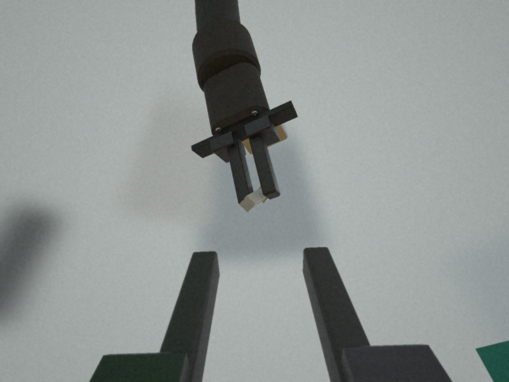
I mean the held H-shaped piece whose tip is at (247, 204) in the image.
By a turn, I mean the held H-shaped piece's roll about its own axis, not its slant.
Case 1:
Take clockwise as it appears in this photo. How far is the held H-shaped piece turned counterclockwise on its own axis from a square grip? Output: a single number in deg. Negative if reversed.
28
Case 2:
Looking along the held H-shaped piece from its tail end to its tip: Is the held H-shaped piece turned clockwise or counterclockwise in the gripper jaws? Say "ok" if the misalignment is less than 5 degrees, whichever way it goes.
clockwise
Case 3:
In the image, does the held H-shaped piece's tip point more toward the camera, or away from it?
toward
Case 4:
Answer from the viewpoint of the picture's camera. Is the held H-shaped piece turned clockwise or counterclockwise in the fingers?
counterclockwise
